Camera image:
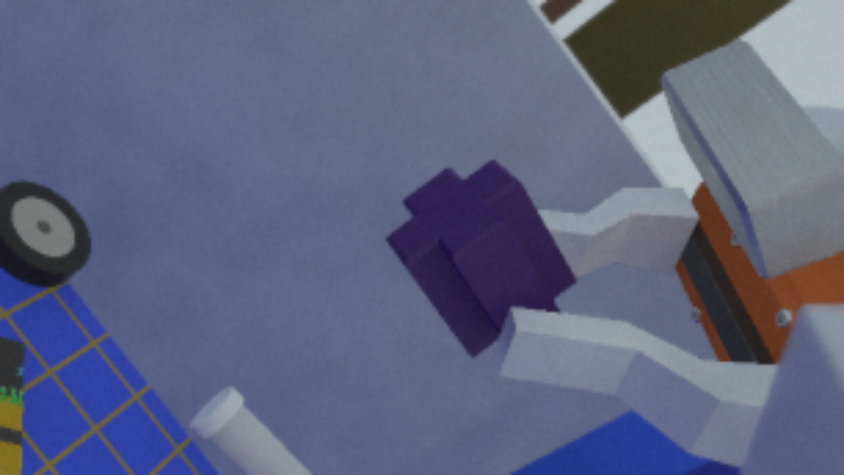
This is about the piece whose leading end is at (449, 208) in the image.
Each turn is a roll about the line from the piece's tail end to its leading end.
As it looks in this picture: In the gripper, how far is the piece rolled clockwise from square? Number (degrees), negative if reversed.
-18
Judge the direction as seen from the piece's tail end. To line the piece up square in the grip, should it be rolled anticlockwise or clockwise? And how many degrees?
18° anticlockwise
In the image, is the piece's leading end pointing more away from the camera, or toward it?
toward
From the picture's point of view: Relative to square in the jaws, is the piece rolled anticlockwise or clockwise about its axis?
anticlockwise
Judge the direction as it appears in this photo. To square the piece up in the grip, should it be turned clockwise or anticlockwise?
clockwise
